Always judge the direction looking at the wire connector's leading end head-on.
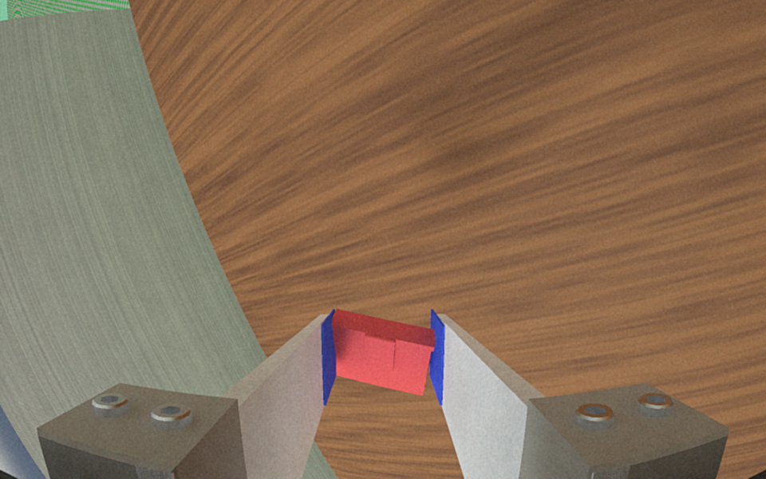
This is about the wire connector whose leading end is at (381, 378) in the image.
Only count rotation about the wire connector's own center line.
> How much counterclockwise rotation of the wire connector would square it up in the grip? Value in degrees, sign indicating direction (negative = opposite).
-15
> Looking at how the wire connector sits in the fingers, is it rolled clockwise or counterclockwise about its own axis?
counterclockwise
